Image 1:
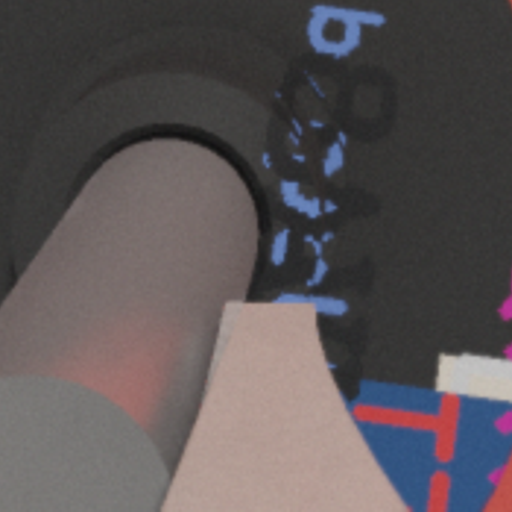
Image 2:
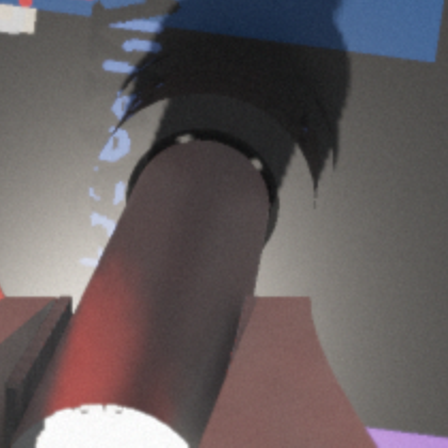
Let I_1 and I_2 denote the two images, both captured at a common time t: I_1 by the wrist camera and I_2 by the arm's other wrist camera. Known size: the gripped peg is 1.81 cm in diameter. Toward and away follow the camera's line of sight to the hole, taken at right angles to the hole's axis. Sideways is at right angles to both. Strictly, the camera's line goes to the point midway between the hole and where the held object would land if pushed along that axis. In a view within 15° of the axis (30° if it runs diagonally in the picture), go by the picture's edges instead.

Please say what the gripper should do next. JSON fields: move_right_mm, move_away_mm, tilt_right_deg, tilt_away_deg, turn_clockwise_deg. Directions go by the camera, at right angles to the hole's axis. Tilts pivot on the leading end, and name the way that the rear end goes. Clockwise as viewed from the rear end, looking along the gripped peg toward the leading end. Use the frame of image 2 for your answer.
{"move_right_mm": 0.0, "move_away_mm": 0.1, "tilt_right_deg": 0, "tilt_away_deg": 0, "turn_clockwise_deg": 0}
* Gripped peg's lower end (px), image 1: [164, 236]
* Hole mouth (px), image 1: [166, 231]
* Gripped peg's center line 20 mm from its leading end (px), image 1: [126, 318]
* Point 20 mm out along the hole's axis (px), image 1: [129, 312]
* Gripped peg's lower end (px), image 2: [201, 206]
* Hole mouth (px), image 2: [202, 203]
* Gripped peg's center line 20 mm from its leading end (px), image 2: [173, 290]
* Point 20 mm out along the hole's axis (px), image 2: [175, 285]
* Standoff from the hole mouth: 1.0 mm
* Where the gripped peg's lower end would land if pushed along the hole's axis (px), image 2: [202, 202]
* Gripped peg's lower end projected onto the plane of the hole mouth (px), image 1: [166, 232]

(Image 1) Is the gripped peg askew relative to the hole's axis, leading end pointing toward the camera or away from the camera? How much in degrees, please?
0°

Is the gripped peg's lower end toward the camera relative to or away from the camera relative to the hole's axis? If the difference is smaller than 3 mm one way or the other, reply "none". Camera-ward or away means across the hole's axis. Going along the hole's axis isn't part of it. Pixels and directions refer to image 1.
none
